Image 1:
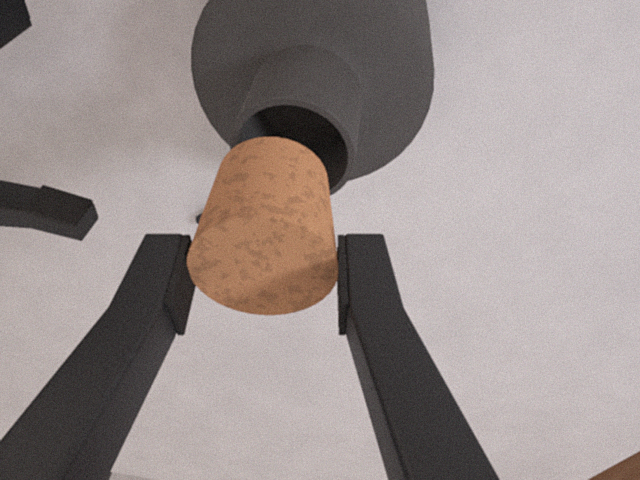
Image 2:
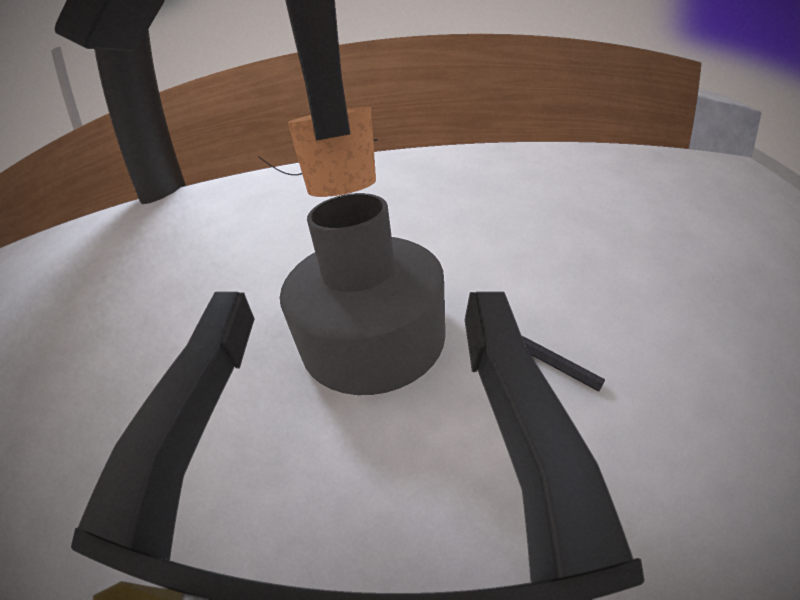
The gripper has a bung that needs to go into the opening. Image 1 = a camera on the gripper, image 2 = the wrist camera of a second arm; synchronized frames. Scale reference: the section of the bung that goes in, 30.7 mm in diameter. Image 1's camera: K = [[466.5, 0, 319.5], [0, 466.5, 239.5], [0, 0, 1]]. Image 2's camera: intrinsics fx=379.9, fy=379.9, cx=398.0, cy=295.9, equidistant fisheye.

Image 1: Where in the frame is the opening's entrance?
(292, 155)

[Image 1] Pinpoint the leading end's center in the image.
(273, 183)

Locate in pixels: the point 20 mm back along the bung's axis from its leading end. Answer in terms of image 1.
(267, 238)

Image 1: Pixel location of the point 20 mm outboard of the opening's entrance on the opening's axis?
(279, 202)

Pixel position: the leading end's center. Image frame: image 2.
(341, 185)

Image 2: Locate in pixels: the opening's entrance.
(346, 209)

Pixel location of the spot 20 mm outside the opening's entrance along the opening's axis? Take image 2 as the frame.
(338, 166)

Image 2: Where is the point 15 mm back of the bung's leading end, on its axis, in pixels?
(335, 150)

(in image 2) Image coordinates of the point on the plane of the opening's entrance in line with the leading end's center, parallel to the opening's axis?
(346, 212)

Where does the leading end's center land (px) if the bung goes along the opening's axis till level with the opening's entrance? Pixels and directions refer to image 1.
(282, 154)

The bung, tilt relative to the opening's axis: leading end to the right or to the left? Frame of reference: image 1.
Left

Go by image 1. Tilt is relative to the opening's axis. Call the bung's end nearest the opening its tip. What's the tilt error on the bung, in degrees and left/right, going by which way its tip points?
7° left

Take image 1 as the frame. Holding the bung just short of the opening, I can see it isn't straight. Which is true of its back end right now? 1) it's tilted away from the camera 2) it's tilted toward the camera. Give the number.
2

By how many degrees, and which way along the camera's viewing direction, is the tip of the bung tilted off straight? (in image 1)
2° away from the camera
